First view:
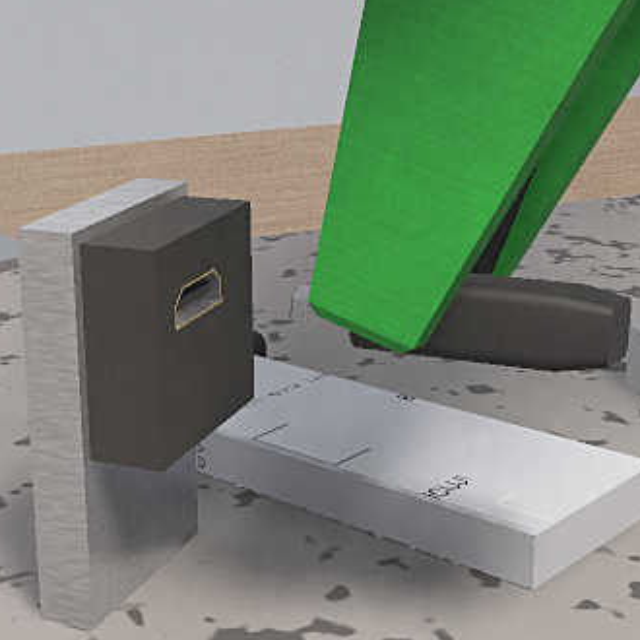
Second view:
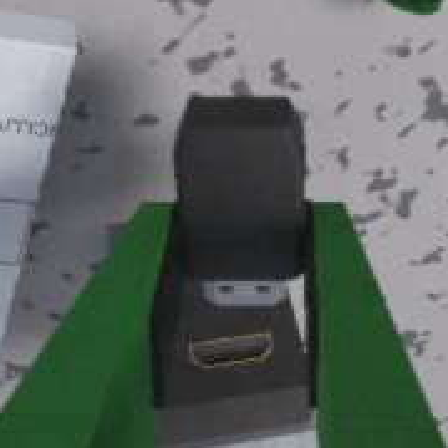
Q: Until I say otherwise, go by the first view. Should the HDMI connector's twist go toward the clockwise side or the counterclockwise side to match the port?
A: counterclockwise

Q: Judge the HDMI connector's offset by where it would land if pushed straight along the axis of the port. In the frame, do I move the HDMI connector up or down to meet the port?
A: down

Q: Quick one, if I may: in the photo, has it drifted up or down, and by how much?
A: Up, 1.4 mm

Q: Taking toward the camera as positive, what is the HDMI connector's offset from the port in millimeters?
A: 2.8 mm
